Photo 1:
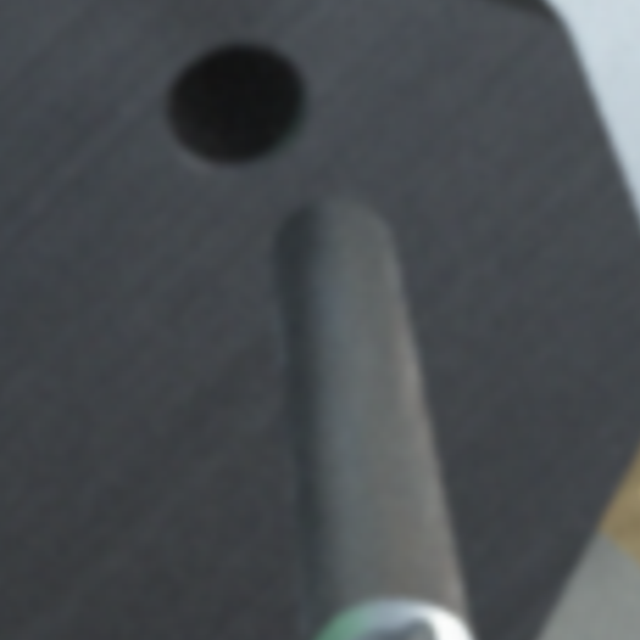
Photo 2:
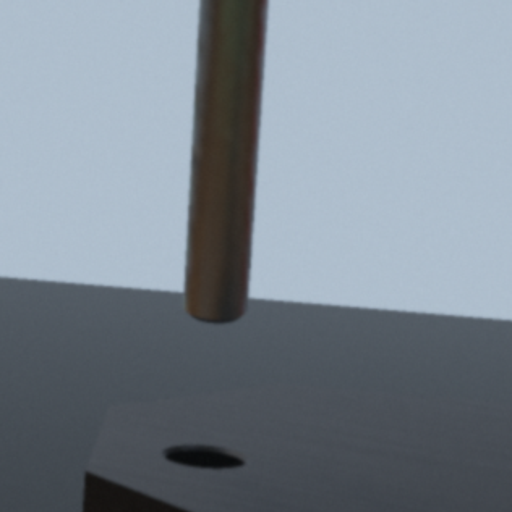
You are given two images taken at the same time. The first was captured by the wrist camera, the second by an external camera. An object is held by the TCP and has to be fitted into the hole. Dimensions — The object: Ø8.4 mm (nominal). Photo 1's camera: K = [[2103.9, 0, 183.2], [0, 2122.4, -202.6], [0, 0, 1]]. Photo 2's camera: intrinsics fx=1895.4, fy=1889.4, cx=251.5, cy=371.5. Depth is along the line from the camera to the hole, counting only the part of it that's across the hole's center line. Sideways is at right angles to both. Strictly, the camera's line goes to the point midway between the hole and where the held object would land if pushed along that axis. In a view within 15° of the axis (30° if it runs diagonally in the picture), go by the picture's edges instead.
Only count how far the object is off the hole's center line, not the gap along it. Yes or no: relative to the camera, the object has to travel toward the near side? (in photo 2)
Yes
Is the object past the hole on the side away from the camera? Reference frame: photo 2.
Yes
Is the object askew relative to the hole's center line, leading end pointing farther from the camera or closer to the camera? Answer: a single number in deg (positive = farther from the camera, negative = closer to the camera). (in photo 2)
11
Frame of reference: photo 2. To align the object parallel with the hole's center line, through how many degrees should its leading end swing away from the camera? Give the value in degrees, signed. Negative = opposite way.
-11
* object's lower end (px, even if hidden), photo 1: [331, 248]
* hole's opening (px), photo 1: [236, 109]
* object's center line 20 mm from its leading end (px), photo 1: [353, 409]
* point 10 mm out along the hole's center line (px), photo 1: [263, 177]
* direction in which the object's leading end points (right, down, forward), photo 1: [0.00, -0.27, 0.96]
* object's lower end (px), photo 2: [215, 313]
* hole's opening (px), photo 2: [205, 456]
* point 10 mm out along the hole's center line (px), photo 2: [211, 382]
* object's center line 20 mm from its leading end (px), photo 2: [224, 166]
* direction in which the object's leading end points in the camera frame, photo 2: [-0.06, 0.91, 0.40]
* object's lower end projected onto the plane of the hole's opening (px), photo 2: [204, 450]
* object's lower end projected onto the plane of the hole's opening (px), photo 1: [274, 117]
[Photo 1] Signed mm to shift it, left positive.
2.5 mm
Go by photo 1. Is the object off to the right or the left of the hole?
It's off to the right.
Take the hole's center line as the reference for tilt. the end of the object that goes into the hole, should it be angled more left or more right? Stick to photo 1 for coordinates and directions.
left
